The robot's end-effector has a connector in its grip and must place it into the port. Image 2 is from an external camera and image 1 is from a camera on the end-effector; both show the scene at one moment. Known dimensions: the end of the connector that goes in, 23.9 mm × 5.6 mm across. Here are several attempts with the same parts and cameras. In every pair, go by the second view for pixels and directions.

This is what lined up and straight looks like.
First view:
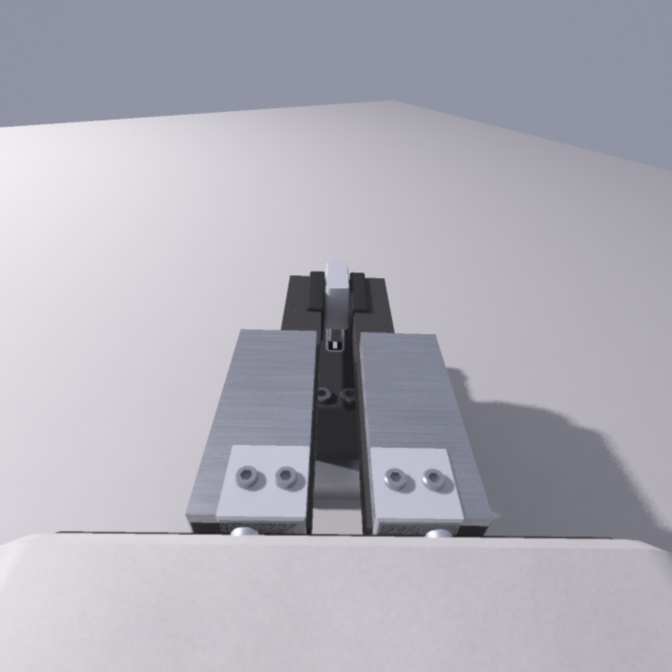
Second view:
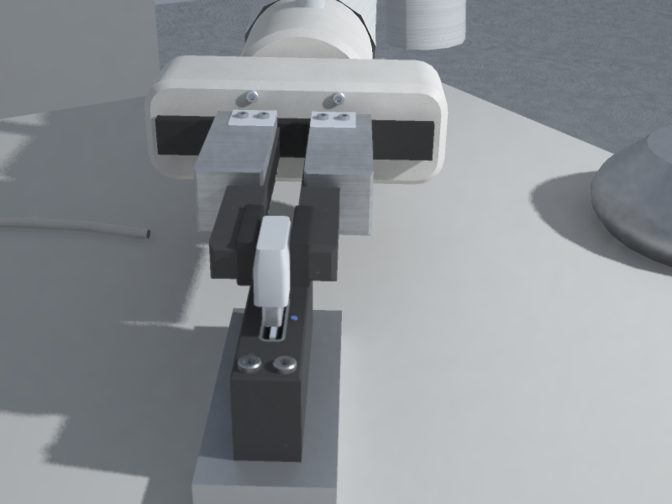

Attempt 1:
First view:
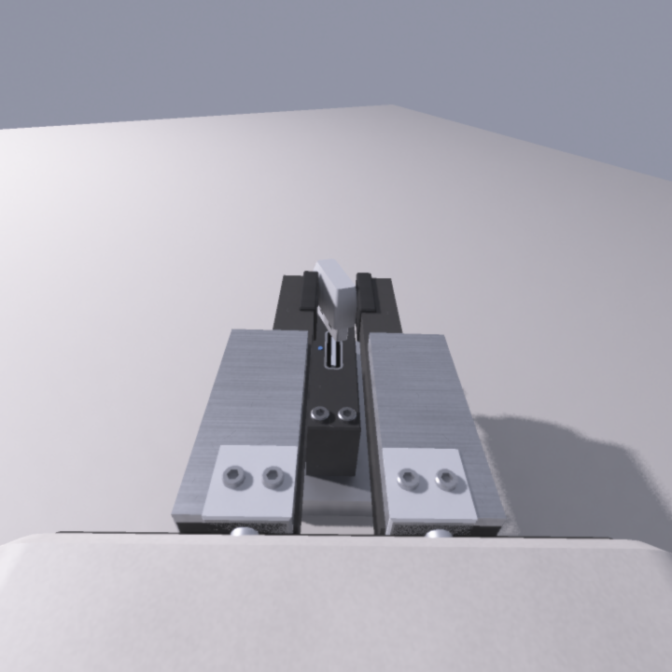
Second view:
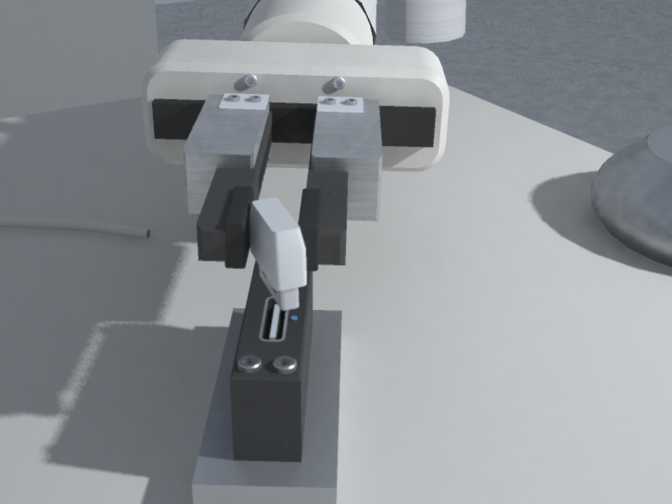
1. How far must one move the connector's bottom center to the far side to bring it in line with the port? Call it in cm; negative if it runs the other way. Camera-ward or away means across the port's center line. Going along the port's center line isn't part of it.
+0.29

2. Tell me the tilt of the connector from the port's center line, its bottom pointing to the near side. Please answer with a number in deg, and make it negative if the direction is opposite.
+0.1

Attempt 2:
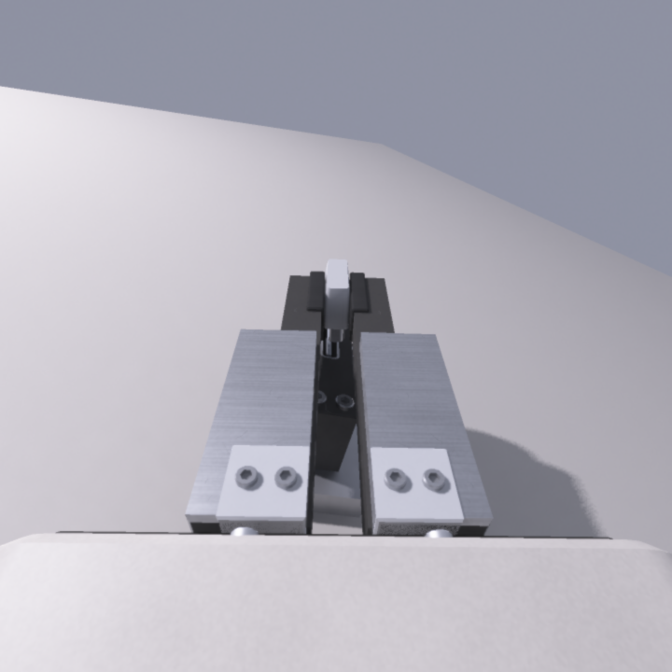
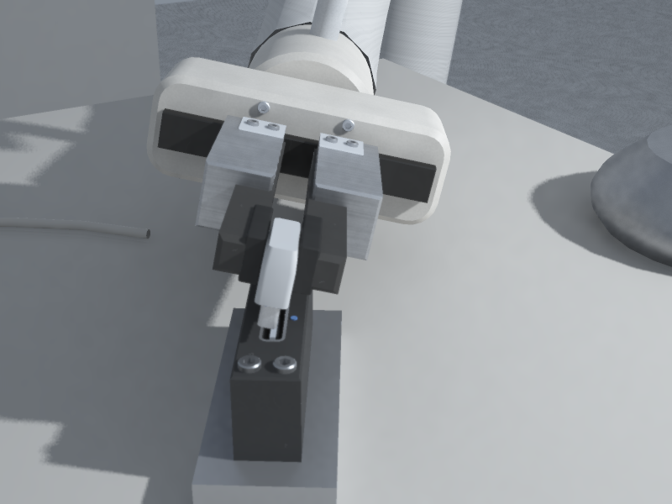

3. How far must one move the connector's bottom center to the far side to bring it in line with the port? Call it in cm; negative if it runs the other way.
+0.39

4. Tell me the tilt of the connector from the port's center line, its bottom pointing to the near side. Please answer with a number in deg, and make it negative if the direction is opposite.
+3.1

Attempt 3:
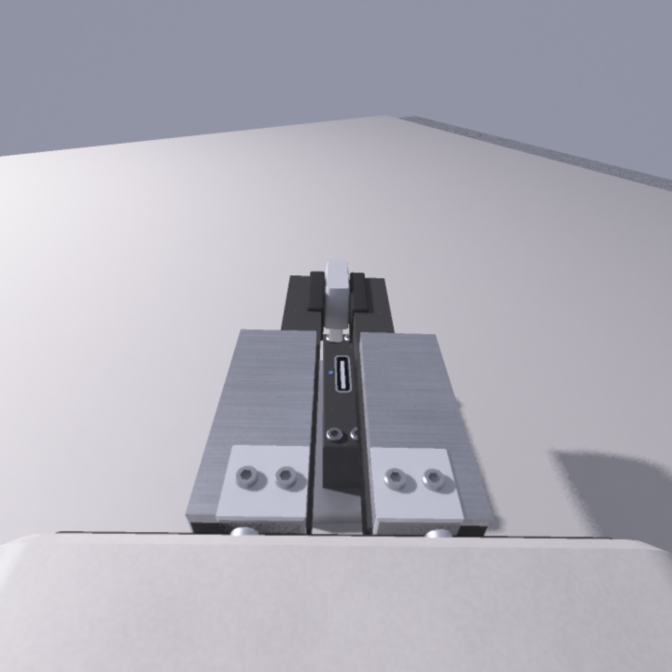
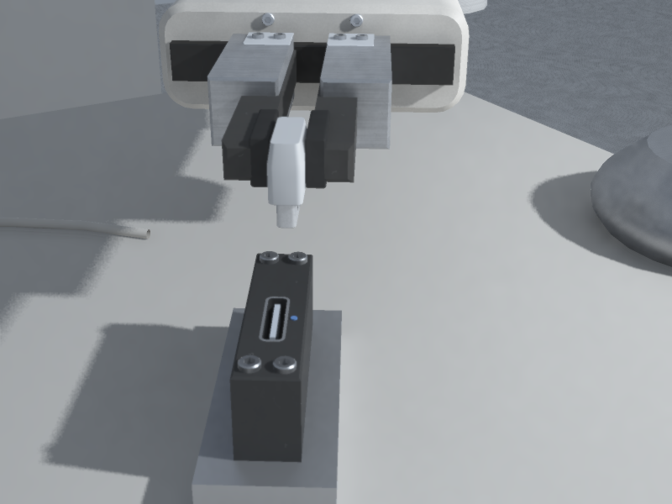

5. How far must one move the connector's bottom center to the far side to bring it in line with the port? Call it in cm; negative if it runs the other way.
-0.54

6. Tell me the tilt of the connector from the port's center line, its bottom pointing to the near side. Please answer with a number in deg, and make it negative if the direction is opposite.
+0.4
